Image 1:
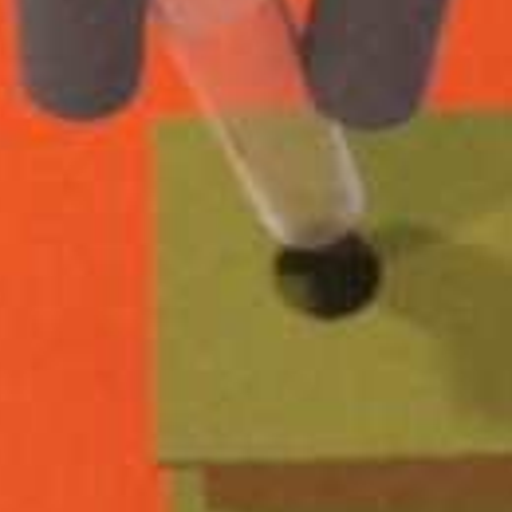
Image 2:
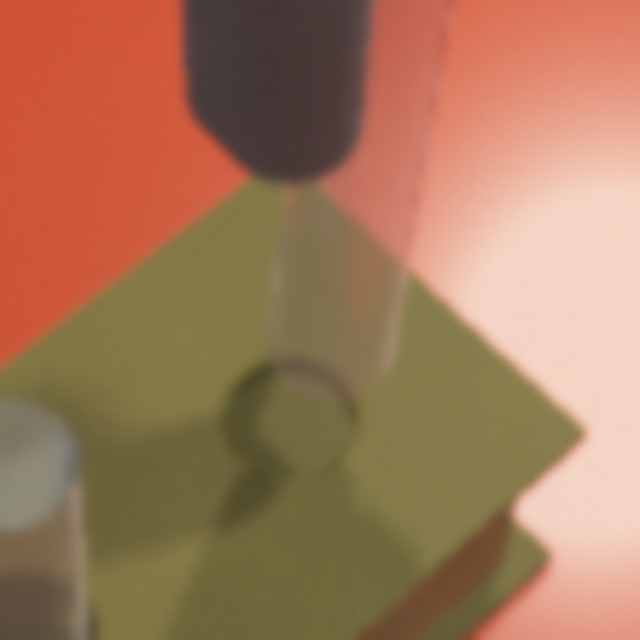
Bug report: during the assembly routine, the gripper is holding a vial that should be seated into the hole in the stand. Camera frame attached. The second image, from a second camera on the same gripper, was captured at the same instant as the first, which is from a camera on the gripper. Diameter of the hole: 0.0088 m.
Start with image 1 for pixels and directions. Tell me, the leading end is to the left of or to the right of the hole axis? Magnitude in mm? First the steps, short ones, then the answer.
Leading end at (312,202), hole at (328,268)
Gap along the axis ≈ 9.2 mm
Pushed straight in, it lands at (311,249)
Its miss has a component of 17.3 px to the left
Scale that way ≈ 12.22 px/mm
Offset = 17.3 / 12.22 = 1.4 mm
Answer: Left, 1.4 mm
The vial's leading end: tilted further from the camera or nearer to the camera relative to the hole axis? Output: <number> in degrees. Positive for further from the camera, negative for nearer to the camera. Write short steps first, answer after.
Leading end at (312,202)
30 mm back along its center line: (244,55)
If it were straight, that would be at (313,12)
The difference has a component of 41.2 px nearer to the camera
At about 13.21 px/mm, that's 41.2 / 13.21 = 3.1 mm
Its top leans asin(3.1 / 30) = 6° that way, so its leading end points further from the camera
Answer: 6
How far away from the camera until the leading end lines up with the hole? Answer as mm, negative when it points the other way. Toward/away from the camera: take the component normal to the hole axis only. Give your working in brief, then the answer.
Image 1: leading end at (312,202), hole at (328,268)
Image 2: leading end at (328,356), hole at (289,417)
Let g be the gap along the axis, d the offset away from image 1's camera, and s the offset to the right in image 1
s ≈ -1.4 mm
In image 1 it looks 5.2 mm out along the axis: 0.39 g + 0.92 d + 0.01 s = 5.2
In image 2 it looks 4.1 mm out along the axis: 0.47 g - 0.63 d - 0.62 s = 4.1
Solving: g = 9.2 mm, d = 1.8 mm
Answer: -1.8
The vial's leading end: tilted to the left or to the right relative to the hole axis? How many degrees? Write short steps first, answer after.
Leading end at (312,202)
30 mm back along its center line: (244,55)
If it were straight, that would be at (313,12)
The difference has a component of 68.4 px to the left
At about 15.09 px/mm, that's 68.4 / 15.09 = 4.5 mm
Its top leans asin(4.5 / 30) = 9° that way, so its leading end points to the right
Answer: Right, 9°
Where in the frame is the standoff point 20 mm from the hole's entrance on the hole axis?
(331,161)
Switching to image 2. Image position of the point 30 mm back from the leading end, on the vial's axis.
(379,20)
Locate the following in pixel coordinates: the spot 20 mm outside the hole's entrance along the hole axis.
(301,263)
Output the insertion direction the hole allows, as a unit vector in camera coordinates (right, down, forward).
[-0.09, 0.57, 0.82]
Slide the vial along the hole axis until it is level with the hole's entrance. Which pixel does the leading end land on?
(321,422)
